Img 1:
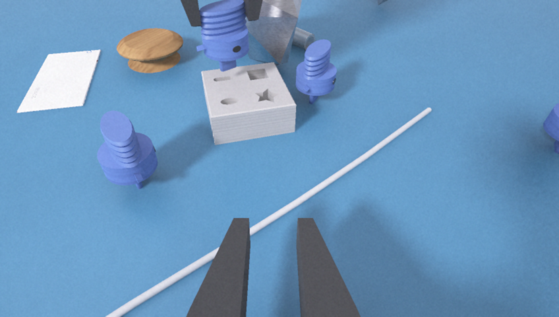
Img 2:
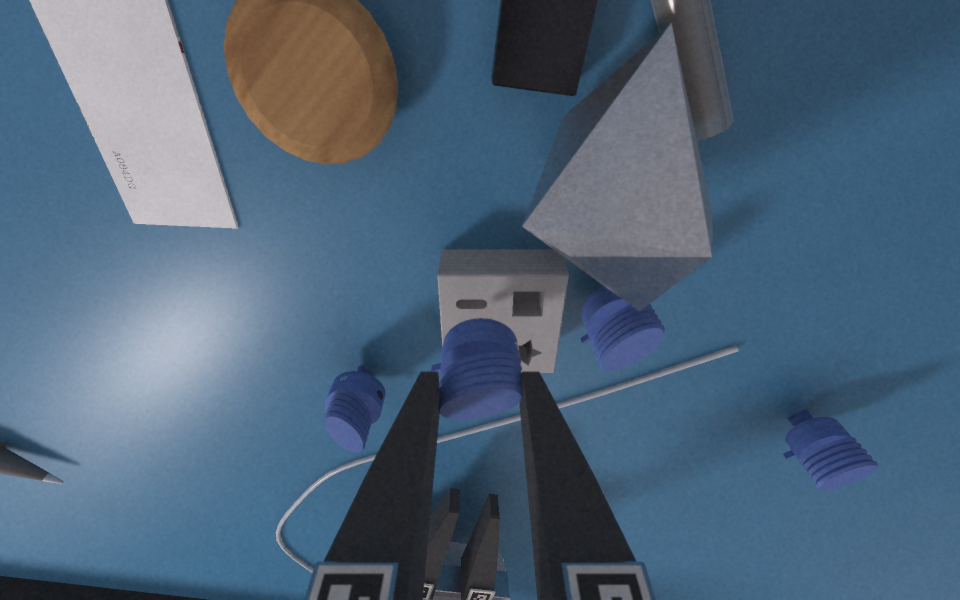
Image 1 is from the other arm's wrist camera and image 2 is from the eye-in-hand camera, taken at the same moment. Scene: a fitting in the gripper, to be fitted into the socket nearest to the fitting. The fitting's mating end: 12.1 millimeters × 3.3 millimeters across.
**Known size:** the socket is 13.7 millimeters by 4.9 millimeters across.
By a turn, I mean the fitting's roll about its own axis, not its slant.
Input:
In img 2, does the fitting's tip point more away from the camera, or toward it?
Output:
away
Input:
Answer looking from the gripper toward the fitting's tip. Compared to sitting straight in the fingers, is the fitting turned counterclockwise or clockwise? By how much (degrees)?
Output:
counterclockwise, 20°
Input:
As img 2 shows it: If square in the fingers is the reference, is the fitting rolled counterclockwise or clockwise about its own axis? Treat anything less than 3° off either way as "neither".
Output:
counterclockwise
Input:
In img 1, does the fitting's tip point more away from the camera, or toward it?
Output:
away
